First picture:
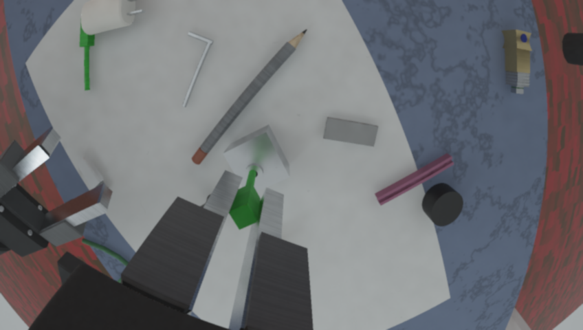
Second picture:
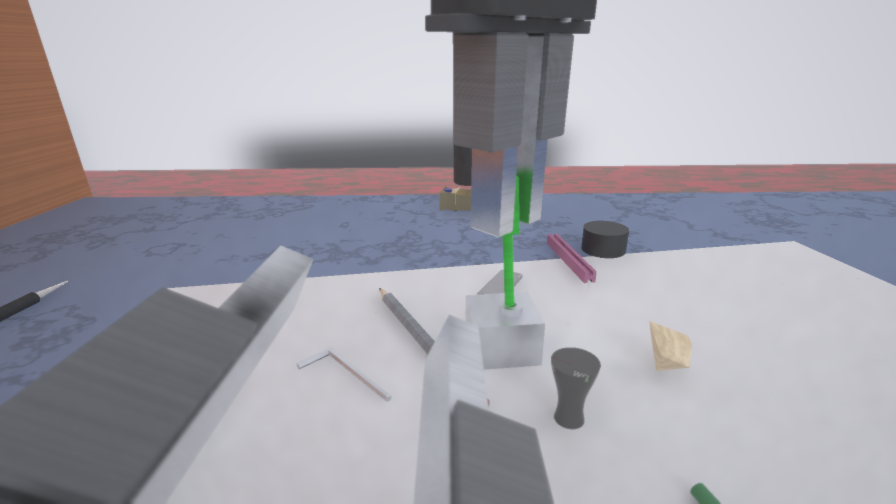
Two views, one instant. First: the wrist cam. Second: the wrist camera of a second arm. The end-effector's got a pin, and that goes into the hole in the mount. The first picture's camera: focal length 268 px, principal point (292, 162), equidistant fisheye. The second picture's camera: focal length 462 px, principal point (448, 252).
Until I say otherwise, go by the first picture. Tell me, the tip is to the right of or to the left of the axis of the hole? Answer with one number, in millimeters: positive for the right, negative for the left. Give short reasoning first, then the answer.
Tip at (252, 173), hole at (253, 173)
Gap along the axis ≈ 0.4 mm
Pushed straight in, it lands at (252, 172)
Its miss has a component of 1.6 px to the left
Scale that way ≈ 1.36 px/mm
Offset = 1.6 / 1.36 = 1.2 mm
Answer: -1.2
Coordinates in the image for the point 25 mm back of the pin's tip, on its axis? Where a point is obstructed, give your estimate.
(250, 184)
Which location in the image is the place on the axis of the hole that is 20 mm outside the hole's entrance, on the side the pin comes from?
(250, 185)
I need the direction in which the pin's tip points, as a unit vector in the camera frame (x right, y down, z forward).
[-0.08, -0.25, 0.96]
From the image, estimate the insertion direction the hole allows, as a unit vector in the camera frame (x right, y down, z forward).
[-0.02, -0.33, 0.94]
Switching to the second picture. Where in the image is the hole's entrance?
(511, 304)
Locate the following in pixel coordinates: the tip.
(509, 304)
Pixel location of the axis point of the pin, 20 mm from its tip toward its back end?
(508, 270)
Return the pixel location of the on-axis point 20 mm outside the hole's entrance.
(512, 272)
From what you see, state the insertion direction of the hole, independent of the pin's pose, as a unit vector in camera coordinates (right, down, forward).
[0.01, 0.92, 0.39]
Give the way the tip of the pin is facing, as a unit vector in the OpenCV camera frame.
[0.07, 0.95, 0.31]
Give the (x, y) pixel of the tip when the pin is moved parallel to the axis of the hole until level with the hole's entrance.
(509, 304)
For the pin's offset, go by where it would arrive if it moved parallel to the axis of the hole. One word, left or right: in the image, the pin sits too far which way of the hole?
left
